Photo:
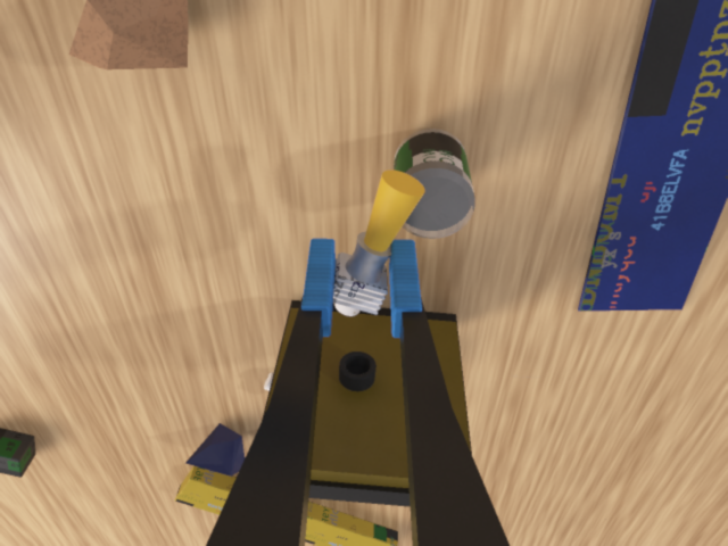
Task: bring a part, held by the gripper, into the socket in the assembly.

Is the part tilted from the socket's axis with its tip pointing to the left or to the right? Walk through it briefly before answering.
Tip at [346, 306]
50 mm back along its center line: [403, 183]
If it were straight, that would be at [354, 176]
The difference has a component of 49.6 px to the right
At about 3.51 px/mm, that's 49.6 / 3.51 = 14.1 mm
Its back end leans asin(14.1 / 50) = 16° that way, so its tip points to the left
Answer: Left
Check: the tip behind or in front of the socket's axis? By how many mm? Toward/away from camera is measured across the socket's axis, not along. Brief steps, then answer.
Tip at [346, 306], socket at [357, 364]
Gap along the axis ≈ 30.0 mm
Pushed straight in, it lands at [343, 365]
Its miss has a component of 2.2 px toward the viewer
Scale that way ≈ 2.02 px/mm
Offset = 2.2 / 2.02 = 1.1 mm
Answer: In front, 1.1 mm
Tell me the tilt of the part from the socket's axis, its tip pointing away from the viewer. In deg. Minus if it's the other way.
-2
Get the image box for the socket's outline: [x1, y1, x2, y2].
[345, 355, 370, 373]
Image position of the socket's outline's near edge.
[357, 373]
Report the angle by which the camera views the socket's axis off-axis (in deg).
41 deg
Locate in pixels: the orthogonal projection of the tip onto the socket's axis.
[362, 305]
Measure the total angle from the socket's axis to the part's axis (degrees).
17 deg
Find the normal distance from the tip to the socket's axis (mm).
5.4 mm
